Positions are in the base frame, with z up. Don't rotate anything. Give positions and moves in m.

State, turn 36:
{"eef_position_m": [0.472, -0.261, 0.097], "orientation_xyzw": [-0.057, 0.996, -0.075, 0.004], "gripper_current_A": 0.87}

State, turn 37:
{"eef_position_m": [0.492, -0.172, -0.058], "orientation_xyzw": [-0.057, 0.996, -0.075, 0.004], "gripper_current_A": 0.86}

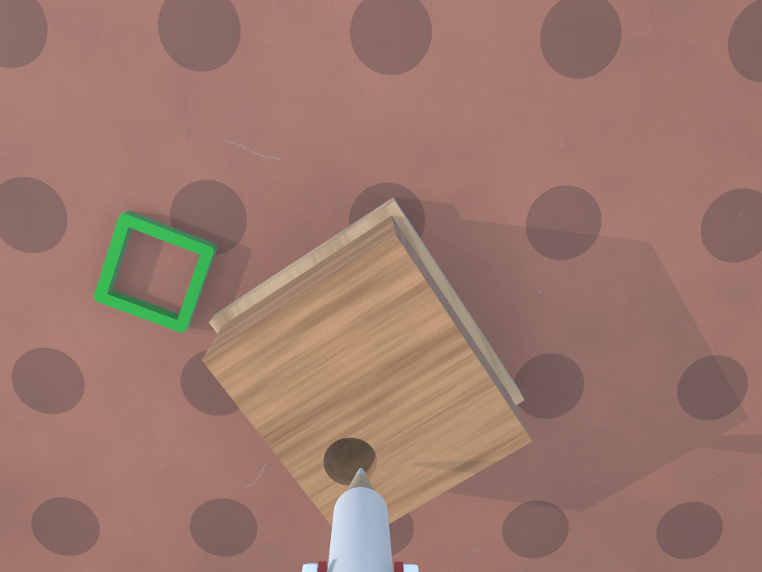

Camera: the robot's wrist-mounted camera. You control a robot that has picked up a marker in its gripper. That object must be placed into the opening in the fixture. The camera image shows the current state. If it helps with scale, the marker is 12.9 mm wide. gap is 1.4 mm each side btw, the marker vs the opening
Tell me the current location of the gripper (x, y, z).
[0.492, -0.172, -0.058]
